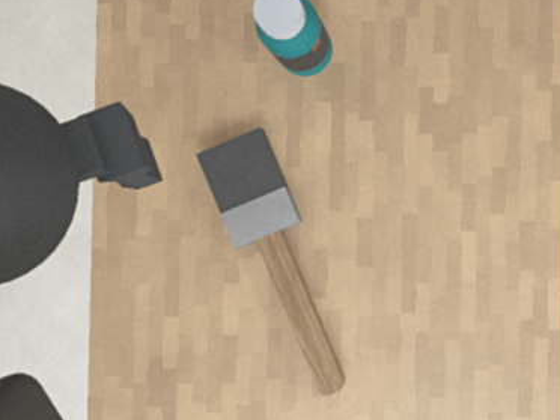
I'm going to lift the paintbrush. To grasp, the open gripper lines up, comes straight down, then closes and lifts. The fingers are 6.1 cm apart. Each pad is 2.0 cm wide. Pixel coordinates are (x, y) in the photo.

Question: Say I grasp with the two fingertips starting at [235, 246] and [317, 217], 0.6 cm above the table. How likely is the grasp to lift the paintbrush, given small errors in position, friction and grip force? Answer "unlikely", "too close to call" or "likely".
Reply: too close to call
